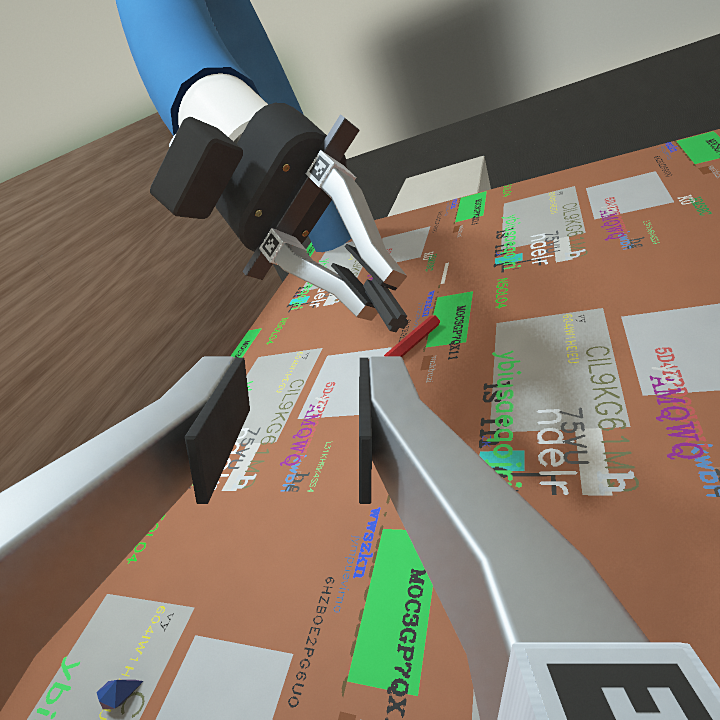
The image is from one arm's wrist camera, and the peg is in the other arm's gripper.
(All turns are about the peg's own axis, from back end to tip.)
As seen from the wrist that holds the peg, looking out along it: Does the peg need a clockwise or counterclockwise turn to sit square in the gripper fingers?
Counterclockwise
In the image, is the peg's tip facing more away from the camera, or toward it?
Toward
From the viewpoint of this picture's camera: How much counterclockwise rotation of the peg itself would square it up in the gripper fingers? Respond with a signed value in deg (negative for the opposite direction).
-9
